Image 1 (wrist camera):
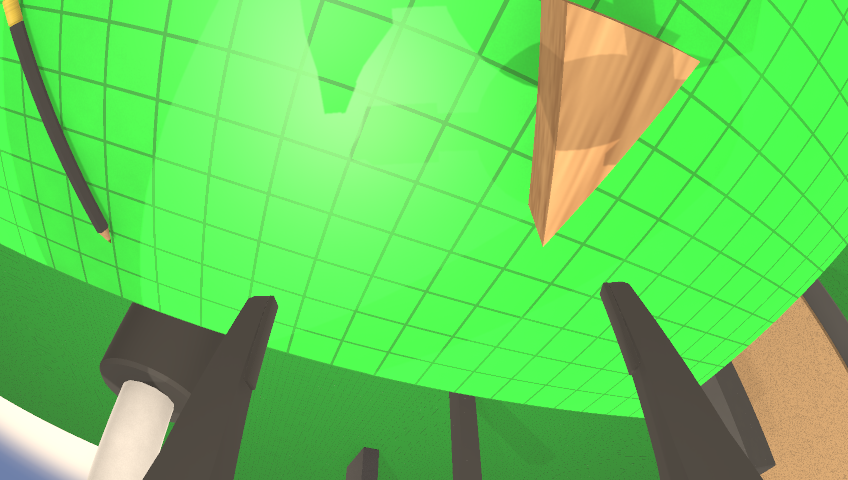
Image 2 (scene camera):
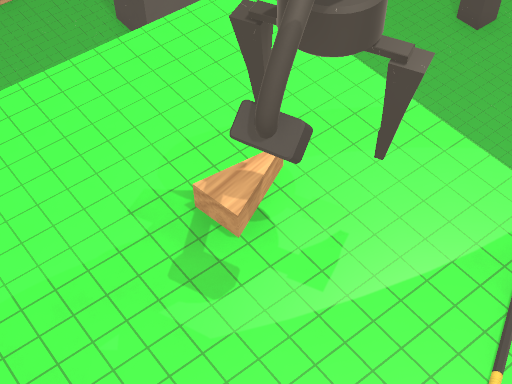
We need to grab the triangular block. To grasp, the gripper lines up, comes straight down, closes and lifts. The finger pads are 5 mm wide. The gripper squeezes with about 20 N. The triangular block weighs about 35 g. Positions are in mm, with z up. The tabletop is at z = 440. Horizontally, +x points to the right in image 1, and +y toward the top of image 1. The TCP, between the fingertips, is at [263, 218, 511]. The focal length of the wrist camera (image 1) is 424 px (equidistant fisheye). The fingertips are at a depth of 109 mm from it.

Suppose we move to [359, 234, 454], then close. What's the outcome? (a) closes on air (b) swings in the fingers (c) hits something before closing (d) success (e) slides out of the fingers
c
